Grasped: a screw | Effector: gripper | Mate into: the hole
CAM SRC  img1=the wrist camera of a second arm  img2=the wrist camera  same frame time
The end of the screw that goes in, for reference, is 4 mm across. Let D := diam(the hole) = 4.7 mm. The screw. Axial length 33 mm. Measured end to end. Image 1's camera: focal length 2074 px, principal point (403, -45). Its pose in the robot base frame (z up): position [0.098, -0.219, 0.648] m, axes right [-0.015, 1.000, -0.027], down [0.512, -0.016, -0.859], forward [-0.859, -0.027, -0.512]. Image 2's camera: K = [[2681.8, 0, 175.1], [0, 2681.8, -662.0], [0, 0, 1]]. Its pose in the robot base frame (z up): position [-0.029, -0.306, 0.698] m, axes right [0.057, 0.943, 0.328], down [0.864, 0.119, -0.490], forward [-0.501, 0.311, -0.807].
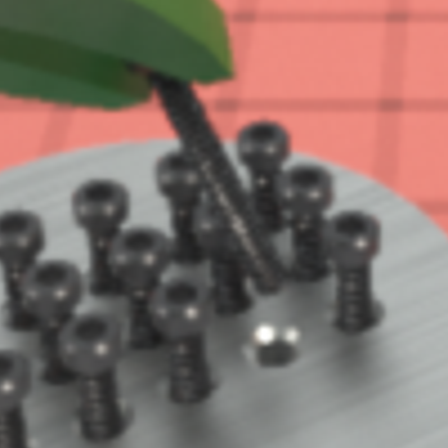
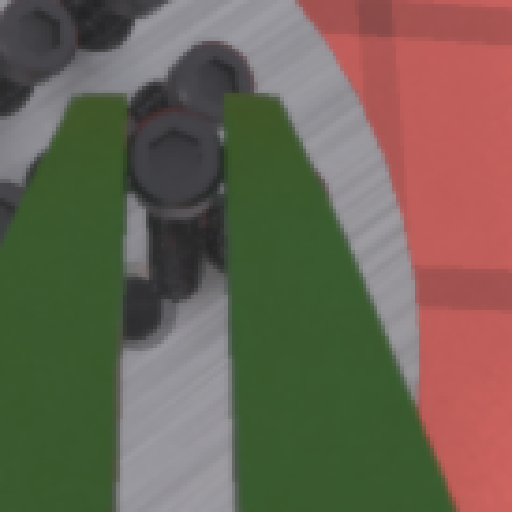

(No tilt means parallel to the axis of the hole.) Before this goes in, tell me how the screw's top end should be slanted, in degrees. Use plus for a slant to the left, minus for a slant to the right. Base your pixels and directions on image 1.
-19°
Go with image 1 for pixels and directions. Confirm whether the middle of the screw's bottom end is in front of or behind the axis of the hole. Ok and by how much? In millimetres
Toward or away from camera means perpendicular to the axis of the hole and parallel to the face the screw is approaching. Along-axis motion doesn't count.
Behind, 0.5 mm
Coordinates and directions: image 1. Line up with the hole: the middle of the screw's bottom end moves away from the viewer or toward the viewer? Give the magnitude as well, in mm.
Toward, 0.5 mm
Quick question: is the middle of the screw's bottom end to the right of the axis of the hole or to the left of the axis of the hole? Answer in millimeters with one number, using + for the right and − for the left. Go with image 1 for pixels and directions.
0.4
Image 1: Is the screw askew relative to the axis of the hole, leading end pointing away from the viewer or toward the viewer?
Toward
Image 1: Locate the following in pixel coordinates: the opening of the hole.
(274, 347)
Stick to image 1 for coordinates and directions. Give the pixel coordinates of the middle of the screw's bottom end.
(273, 285)
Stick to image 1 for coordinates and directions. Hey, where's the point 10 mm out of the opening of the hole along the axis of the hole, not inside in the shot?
(268, 272)
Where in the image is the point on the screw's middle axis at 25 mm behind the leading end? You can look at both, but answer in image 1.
(175, 93)
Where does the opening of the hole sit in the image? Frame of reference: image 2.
(136, 305)
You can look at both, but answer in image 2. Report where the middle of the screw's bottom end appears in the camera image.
(175, 275)
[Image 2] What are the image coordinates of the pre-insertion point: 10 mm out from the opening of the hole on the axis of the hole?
(181, 277)
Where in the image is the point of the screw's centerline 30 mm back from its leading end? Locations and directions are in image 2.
(175, 167)
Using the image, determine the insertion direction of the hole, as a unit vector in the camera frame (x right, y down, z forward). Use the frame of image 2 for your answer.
[-0.33, 0.49, 0.81]
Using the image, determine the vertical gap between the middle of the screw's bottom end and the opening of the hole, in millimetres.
7.9 mm
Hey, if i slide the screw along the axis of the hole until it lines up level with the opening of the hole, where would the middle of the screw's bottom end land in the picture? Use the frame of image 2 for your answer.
(140, 297)
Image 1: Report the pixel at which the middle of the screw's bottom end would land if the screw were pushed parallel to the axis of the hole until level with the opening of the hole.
(278, 343)
